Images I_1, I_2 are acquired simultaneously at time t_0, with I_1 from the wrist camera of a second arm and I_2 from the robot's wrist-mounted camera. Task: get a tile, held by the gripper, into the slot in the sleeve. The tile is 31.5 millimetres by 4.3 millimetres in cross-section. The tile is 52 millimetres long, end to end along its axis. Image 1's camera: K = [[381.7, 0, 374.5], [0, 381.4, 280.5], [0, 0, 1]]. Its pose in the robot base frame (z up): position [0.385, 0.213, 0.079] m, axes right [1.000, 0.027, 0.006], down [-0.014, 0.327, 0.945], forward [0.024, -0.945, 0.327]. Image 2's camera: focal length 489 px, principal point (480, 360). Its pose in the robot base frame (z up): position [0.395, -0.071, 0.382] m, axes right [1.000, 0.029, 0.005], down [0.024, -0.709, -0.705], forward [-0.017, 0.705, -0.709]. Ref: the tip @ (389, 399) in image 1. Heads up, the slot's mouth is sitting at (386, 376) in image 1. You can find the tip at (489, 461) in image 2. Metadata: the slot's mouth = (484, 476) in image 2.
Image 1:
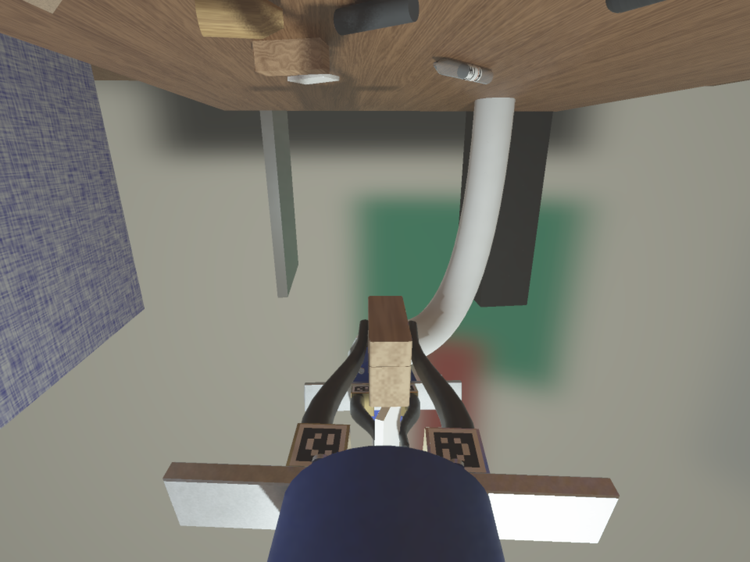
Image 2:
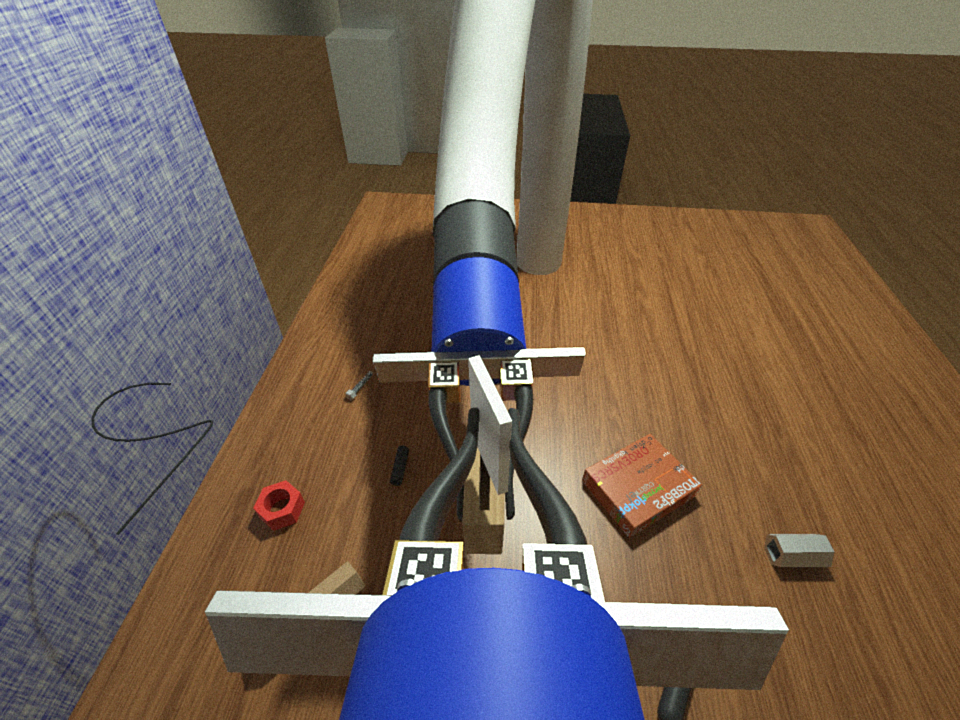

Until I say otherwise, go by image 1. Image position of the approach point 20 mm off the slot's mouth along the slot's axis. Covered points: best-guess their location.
(386, 408)
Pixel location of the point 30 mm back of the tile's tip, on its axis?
(388, 443)
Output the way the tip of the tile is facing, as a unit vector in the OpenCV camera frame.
[0.01, -0.92, -0.38]
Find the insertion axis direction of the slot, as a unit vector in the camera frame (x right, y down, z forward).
[0.00, -0.92, -0.38]
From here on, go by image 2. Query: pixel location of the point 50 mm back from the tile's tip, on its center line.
(489, 390)
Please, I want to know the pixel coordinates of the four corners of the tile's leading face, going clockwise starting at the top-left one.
(472, 434), (481, 431), (507, 492), (498, 495)
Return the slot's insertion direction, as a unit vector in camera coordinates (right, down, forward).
[0.00, 0.66, 0.75]
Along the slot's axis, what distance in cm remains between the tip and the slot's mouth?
1.51 cm
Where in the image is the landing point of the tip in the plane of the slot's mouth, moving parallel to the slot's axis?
(488, 478)
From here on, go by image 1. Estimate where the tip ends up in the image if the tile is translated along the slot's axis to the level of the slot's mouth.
(390, 375)
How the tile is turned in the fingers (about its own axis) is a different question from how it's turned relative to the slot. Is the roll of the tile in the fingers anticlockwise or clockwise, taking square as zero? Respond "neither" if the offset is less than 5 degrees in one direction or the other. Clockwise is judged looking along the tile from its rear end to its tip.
anticlockwise
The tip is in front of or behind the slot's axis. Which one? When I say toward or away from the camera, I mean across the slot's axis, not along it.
behind
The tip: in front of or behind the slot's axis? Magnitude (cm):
behind, 0.11 cm
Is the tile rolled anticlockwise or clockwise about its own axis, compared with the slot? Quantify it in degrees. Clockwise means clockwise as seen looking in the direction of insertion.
anticlockwise, 22 degrees
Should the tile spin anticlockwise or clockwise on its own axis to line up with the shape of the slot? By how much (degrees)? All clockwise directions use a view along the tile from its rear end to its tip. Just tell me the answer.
clockwise, 22 degrees
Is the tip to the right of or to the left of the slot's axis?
right
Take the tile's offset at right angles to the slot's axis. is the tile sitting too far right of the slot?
yes
